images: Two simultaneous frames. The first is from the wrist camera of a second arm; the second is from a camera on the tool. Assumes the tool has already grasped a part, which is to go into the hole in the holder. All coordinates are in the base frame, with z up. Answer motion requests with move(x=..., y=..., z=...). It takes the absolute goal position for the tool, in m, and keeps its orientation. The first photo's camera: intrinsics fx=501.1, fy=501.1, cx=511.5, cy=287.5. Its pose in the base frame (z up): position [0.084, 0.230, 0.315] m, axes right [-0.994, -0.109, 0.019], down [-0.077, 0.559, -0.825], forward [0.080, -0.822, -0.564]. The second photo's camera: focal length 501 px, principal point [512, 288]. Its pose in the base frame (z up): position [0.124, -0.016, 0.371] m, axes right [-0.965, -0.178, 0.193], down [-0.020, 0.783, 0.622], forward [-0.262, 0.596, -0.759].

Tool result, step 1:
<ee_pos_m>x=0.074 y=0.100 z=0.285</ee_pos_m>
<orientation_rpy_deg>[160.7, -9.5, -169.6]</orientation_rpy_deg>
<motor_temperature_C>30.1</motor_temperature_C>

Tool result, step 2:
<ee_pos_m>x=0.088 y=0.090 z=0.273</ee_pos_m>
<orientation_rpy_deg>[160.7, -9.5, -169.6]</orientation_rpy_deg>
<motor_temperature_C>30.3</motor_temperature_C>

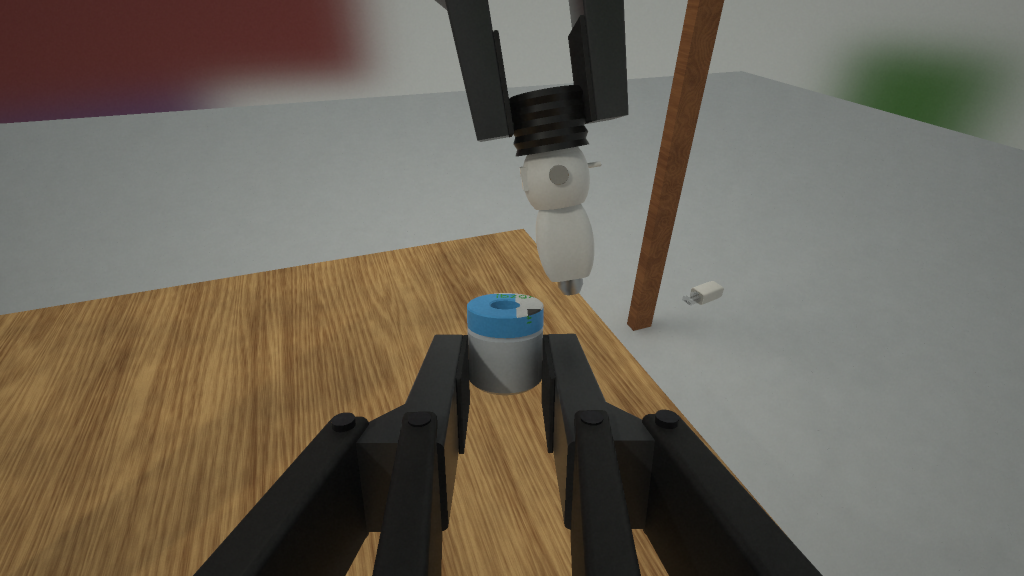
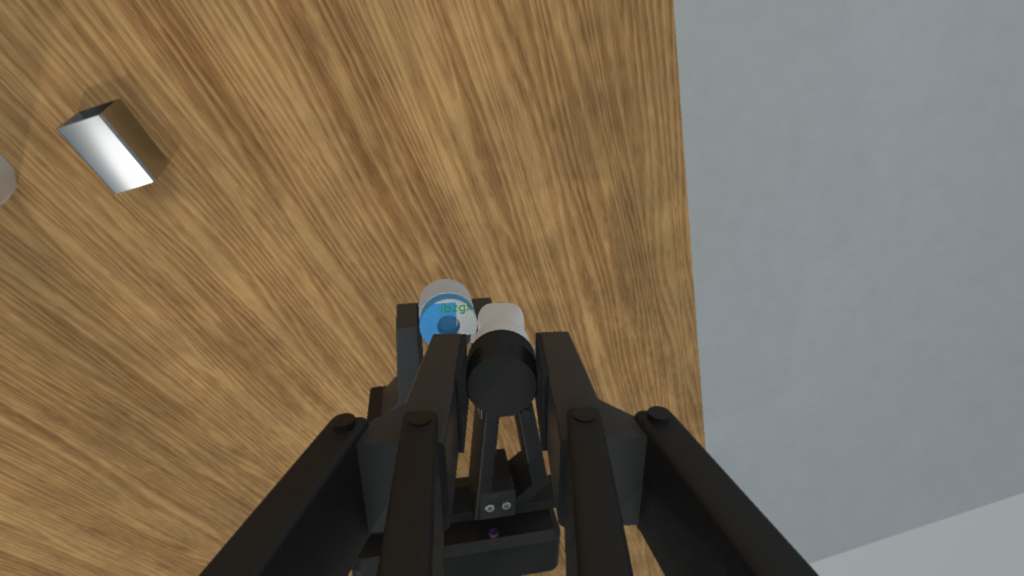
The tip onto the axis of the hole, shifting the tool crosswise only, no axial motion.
move(x=0.107, y=0.098, z=0.275)

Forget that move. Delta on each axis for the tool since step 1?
x=0.014 y=-0.010 z=-0.012
